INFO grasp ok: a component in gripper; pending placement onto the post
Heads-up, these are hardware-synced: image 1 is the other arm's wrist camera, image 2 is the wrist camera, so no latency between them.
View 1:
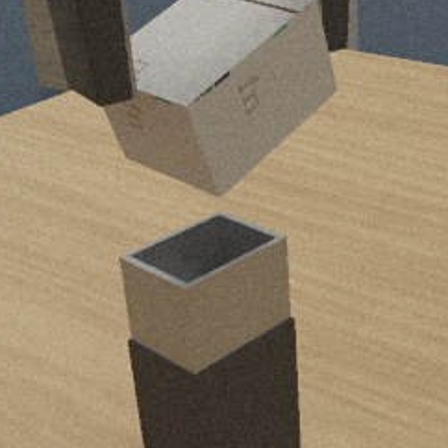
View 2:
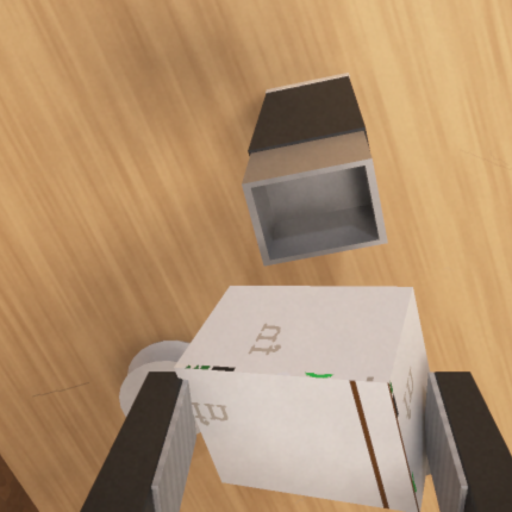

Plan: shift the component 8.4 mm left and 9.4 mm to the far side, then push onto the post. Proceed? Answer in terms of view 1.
Not yet. Swing the component's back end 12.3 degrees right and 15.2 degrees to the far side, pivoting on its leading end. Then make that move, and push it straight on.
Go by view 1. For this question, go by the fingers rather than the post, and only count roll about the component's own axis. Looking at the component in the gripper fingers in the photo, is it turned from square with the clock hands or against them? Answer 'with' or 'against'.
against
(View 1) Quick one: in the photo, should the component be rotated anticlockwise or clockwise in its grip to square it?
It should be rotated clockwise in its grip.
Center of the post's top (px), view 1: (204, 246)
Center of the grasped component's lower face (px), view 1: (232, 125)
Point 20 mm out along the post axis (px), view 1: (196, 167)
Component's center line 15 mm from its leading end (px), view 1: (211, 65)
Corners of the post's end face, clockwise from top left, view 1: (119, 257), (220, 210), (286, 236), (185, 289)
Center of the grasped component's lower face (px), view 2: (332, 342)
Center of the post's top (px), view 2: (316, 214)
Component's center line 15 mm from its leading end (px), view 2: (308, 404)
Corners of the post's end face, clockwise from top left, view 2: (241, 184), (372, 158), (388, 243), (263, 266)
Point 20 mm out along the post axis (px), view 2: (317, 255)
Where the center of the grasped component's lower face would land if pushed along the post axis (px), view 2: (327, 258)
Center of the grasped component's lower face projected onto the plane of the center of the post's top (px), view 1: (242, 262)
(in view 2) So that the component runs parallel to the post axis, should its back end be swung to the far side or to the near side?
Near side
